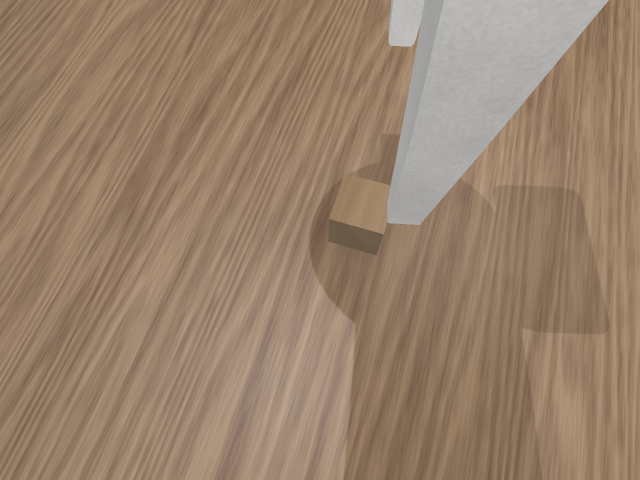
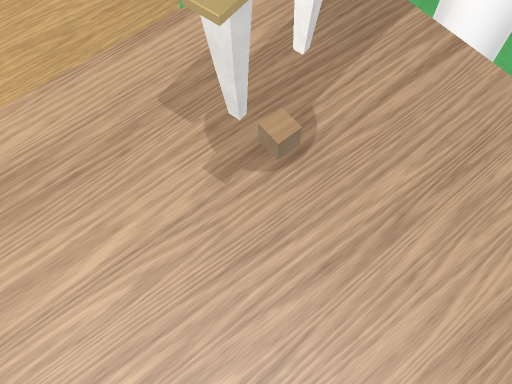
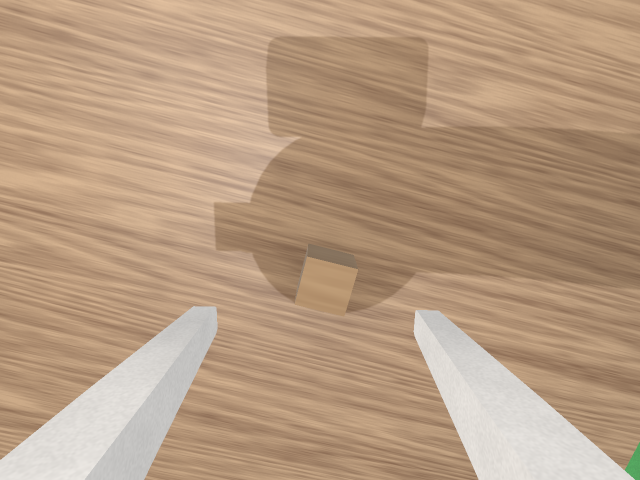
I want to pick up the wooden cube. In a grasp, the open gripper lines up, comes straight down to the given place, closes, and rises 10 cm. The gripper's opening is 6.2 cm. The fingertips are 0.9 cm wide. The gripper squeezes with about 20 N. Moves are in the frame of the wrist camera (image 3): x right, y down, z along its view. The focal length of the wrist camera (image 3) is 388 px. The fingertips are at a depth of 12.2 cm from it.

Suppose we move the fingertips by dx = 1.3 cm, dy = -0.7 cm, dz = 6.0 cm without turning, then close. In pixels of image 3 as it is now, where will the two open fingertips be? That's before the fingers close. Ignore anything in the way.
[279, 277] and [411, 280]

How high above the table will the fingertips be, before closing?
1.1 cm

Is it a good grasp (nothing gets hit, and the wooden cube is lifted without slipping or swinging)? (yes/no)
yes

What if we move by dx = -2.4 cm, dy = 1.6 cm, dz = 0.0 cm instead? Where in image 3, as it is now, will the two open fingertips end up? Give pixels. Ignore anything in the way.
[141, 368] and [339, 371]

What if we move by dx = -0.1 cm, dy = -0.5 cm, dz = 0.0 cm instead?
[214, 300] and [411, 304]

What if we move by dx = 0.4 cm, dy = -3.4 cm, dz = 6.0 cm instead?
[259, 219] and [392, 222]
